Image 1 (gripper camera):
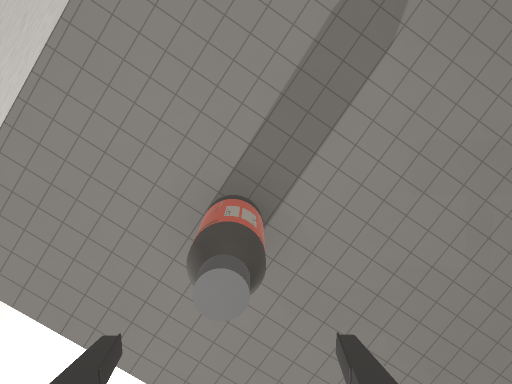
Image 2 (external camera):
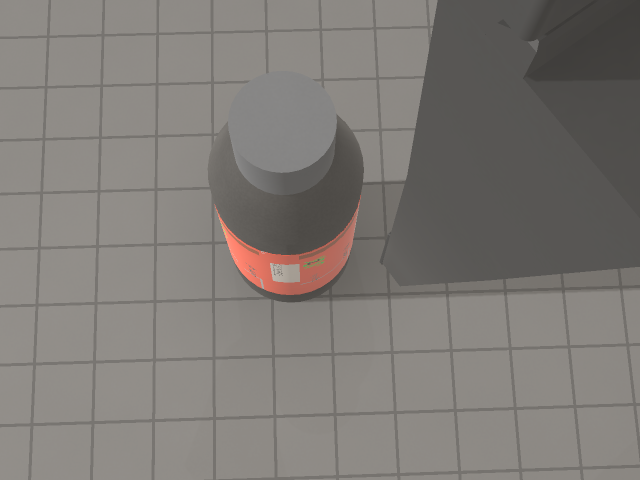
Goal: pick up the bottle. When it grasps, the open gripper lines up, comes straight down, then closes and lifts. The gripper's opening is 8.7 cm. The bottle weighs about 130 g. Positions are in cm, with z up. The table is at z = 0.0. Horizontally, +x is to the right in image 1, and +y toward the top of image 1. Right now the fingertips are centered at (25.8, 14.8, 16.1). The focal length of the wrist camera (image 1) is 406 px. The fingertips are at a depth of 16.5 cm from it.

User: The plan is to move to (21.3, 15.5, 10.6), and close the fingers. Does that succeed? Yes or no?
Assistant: No

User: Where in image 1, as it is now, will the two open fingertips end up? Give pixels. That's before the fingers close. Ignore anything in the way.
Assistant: (69, 275) and (231, 274)
